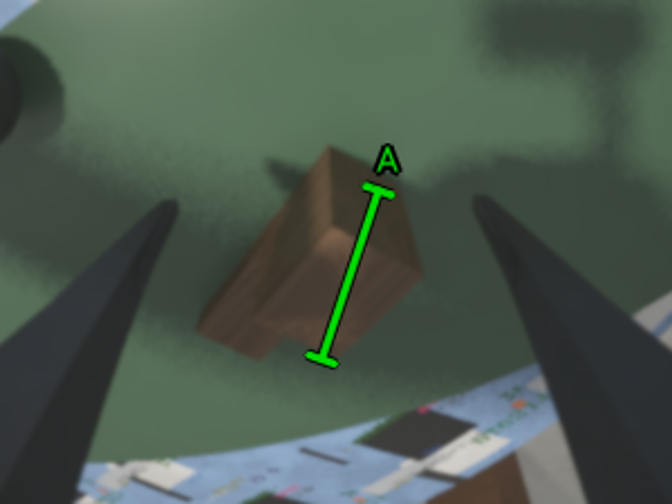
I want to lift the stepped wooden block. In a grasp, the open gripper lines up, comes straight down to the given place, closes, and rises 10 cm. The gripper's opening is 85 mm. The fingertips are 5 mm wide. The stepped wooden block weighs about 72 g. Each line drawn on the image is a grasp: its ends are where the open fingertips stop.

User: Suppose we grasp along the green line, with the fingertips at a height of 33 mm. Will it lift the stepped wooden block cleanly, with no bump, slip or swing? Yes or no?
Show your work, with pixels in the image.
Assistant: Open fingertips: (321, 359) and (378, 190)
Way in: clear.
The fingers overlap it by 22 mm from their tips.
Width at the pads: 49 mm
Once gripped, the pads press on it about 10° from head-on.
Weight: about 72 g
Center of mass: (311, 265), 16 mm horizontally from the middle of where it's gripped
The pads can hold that.
Answer: Yes
